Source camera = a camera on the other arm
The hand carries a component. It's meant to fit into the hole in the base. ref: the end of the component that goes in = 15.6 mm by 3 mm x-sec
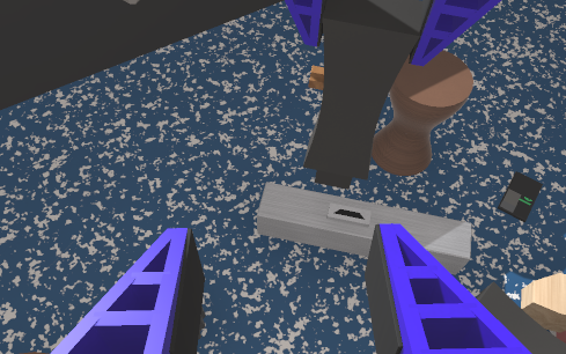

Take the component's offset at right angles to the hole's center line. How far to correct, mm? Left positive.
-12 mm
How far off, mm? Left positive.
12 mm
